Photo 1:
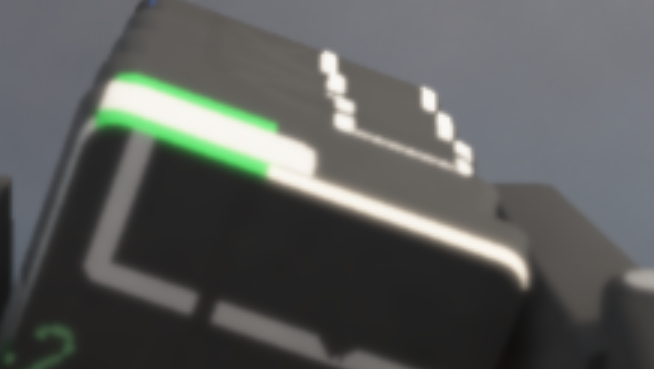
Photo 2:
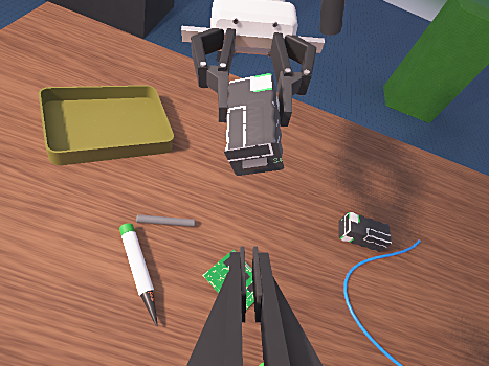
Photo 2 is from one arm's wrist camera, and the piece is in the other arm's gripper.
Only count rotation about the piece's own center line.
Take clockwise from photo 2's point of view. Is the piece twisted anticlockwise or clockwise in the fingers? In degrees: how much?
Anticlockwise, 19.4 degrees
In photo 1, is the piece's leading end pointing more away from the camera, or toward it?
Away
